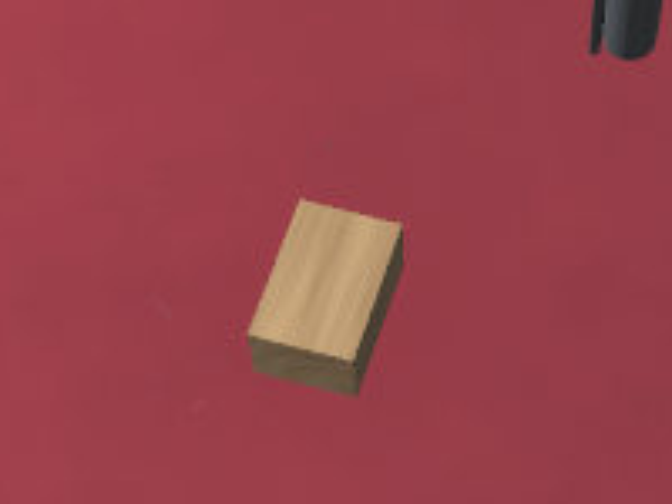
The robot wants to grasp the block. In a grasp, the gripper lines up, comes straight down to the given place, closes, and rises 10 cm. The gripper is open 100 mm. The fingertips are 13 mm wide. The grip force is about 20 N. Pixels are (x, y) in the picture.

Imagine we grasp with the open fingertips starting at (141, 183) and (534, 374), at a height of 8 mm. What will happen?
It's held firmly, and lifts cleanly.
